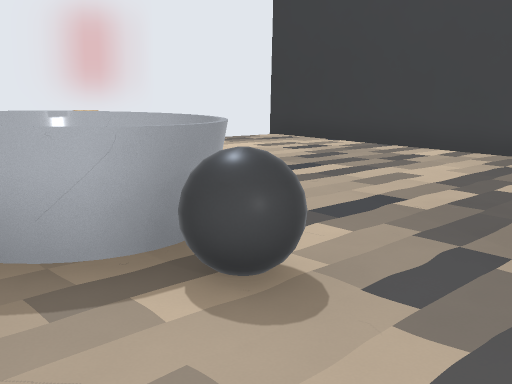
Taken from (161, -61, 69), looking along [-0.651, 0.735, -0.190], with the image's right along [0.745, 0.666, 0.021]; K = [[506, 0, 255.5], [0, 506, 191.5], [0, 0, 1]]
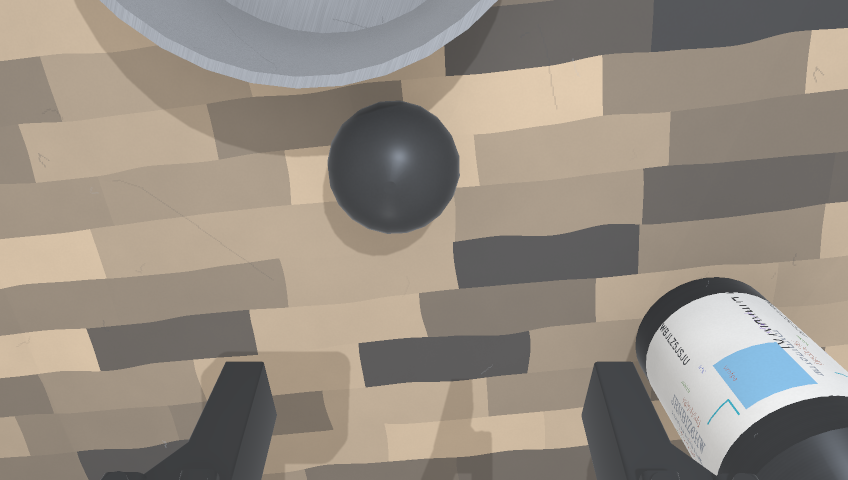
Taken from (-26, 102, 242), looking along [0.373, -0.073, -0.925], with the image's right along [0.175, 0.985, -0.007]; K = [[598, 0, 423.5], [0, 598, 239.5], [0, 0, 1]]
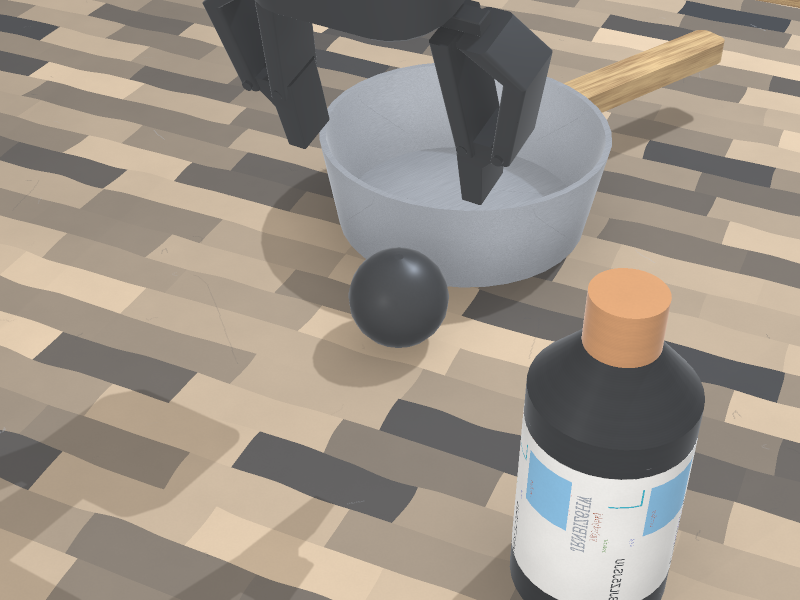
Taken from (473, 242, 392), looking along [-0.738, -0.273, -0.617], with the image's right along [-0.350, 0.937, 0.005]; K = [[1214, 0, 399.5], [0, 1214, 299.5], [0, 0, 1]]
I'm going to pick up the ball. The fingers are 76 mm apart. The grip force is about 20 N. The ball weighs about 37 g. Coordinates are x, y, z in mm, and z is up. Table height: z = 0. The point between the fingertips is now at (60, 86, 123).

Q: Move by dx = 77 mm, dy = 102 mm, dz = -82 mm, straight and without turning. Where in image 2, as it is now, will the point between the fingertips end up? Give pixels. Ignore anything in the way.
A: (710, 385)

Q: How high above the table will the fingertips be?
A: 41 mm

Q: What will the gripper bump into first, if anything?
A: The bottle

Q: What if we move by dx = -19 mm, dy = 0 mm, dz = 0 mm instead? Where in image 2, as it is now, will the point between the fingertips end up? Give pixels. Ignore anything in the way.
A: (414, 321)

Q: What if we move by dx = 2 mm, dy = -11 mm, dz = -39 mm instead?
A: (393, 323)
